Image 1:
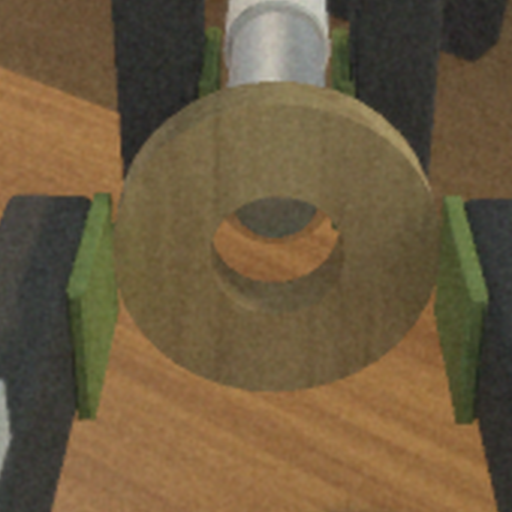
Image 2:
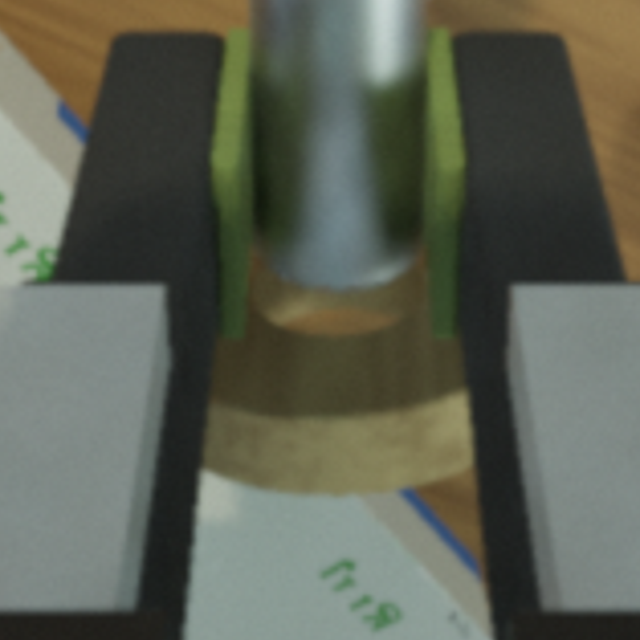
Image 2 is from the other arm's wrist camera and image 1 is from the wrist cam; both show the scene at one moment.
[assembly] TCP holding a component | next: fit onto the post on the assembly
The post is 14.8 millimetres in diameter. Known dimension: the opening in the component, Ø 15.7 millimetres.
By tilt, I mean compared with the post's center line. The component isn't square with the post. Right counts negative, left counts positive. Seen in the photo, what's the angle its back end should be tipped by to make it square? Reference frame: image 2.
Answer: 2.4°
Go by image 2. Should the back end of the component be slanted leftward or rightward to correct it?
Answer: It should be slanted leftward.
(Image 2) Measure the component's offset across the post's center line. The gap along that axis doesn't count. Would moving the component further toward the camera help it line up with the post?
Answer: Yes
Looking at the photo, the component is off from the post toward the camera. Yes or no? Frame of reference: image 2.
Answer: No
